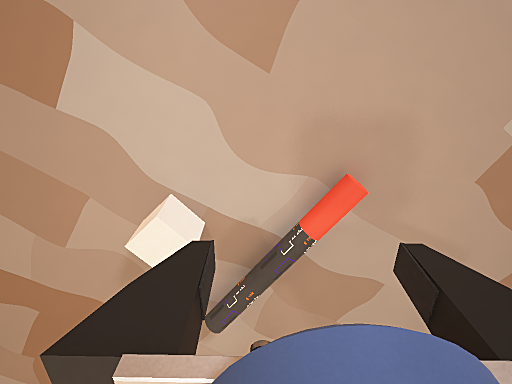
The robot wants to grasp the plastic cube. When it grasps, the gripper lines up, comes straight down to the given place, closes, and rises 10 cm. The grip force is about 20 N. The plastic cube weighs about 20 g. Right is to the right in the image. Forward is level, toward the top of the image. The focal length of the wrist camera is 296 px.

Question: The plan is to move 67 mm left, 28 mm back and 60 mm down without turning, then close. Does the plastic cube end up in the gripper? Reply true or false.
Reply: true
